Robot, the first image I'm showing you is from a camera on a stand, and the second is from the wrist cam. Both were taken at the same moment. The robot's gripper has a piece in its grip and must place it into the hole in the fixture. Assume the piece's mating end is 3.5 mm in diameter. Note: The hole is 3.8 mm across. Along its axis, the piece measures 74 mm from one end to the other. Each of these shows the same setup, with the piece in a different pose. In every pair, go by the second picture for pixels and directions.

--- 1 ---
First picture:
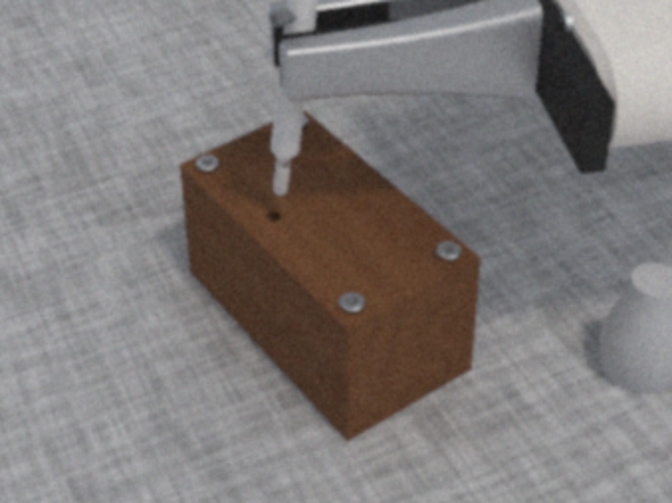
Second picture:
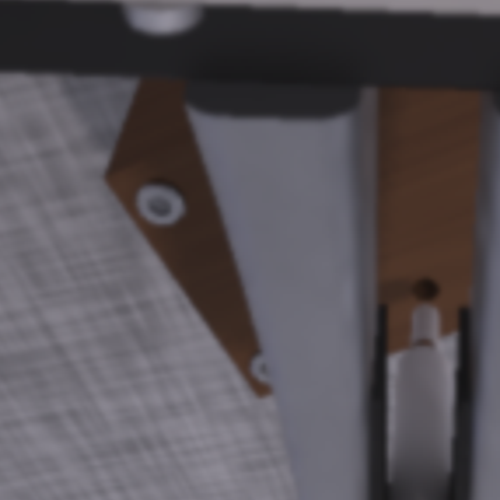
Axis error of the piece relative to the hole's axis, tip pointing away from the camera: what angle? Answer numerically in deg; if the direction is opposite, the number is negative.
+7.0
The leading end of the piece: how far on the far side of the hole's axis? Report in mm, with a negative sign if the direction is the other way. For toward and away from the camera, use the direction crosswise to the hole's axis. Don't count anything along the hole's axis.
-2
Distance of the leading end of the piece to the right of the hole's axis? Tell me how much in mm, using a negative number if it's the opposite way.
0
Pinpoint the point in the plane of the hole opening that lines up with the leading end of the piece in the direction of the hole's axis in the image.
x=426, y=279

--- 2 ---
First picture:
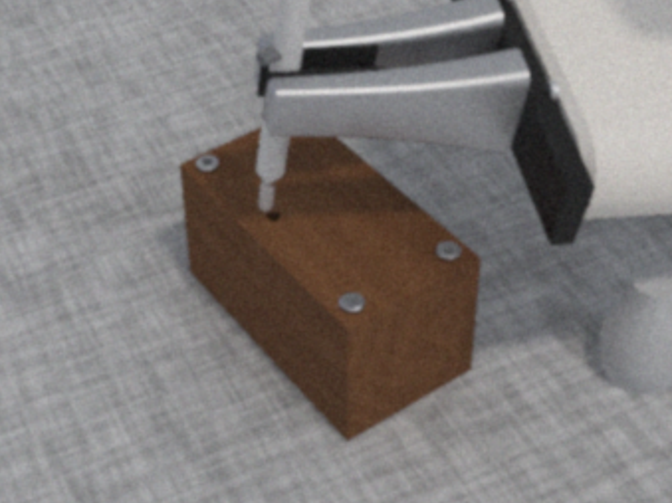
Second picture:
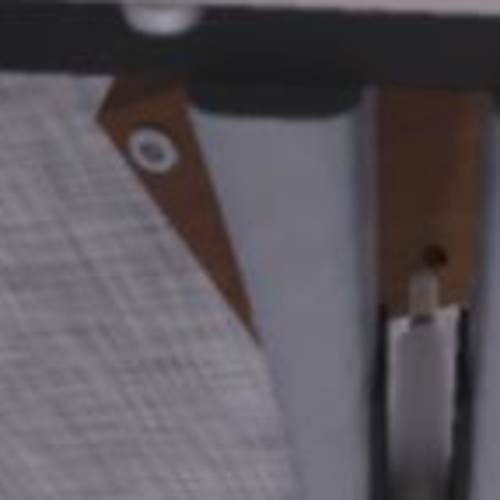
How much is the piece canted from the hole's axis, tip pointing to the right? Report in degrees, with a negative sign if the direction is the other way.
-6.2
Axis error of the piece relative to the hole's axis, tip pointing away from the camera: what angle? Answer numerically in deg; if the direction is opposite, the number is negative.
+7.3
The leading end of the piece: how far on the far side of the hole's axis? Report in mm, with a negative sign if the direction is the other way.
+2
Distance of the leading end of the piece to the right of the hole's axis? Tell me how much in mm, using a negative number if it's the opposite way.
0
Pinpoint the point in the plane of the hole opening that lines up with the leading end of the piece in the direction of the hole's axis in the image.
x=427, y=268

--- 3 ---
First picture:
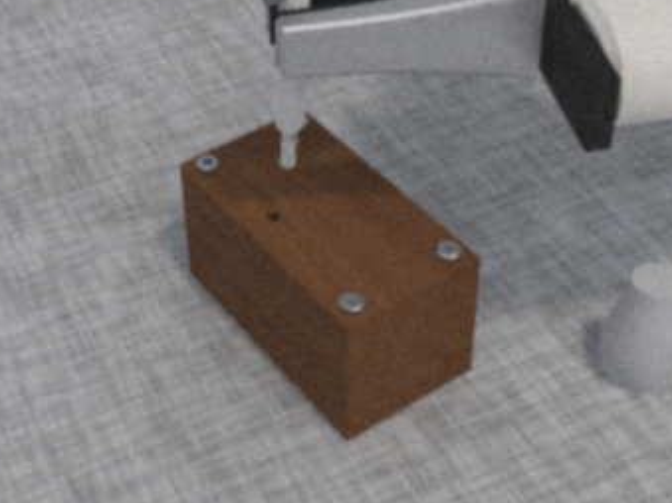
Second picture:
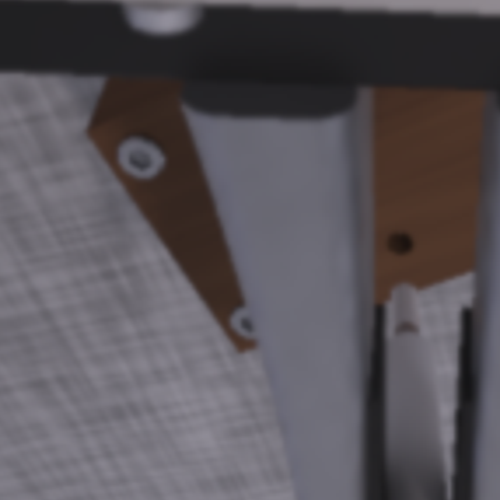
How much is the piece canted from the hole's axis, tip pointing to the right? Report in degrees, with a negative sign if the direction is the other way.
-3.5
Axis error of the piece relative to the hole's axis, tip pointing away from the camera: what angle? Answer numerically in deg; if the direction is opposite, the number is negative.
+2.5
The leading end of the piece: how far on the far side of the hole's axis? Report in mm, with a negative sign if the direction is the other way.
-4
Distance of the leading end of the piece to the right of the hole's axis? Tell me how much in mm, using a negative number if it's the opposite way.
+1
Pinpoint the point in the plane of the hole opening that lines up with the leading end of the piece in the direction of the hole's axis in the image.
x=407, y=220

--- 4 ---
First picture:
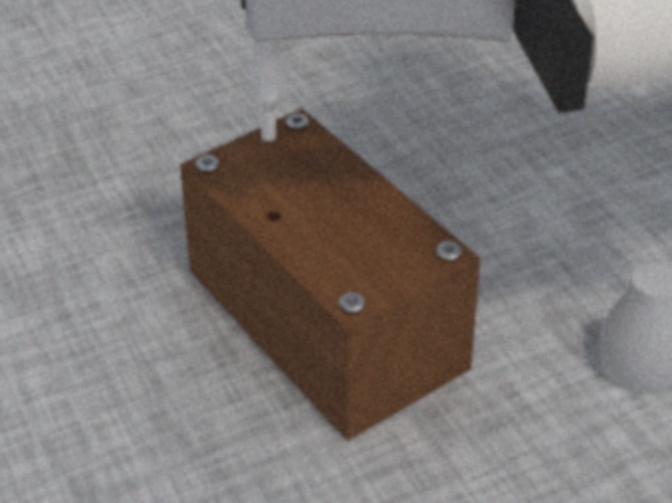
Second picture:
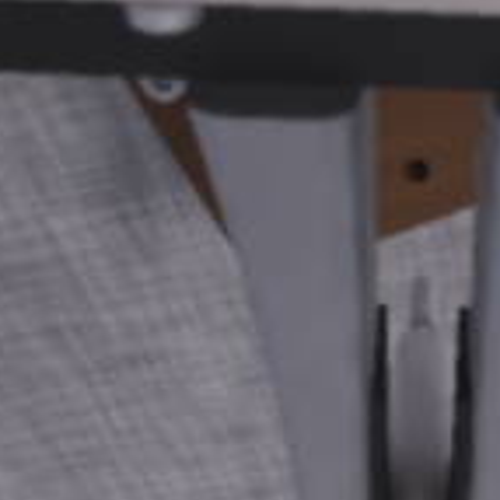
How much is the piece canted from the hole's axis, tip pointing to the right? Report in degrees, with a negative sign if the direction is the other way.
-0.2
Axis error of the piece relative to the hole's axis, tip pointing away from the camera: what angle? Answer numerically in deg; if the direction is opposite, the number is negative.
+0.5
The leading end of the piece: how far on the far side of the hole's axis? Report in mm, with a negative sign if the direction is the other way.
+1
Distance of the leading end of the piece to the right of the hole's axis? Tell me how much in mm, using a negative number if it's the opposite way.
+1
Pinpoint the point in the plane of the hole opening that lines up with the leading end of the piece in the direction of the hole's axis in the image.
x=426, y=175

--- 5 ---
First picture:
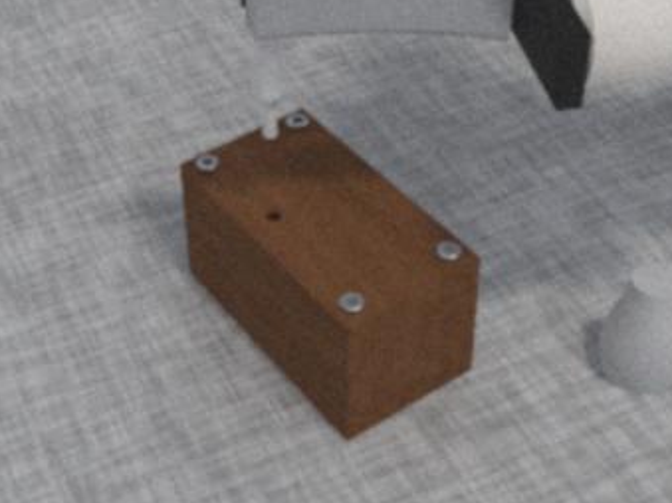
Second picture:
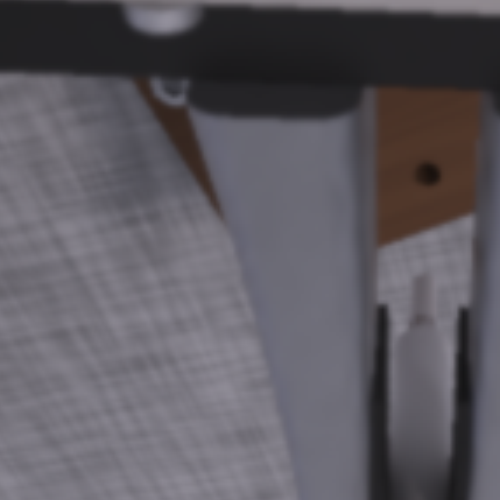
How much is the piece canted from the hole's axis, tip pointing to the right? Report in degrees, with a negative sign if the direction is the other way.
0.0
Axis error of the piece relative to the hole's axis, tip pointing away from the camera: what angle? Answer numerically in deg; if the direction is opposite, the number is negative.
0.0
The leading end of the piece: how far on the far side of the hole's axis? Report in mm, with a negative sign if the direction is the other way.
0
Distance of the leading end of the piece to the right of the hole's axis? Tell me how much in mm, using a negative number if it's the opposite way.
0
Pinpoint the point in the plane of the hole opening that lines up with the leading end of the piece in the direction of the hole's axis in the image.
x=427, y=175
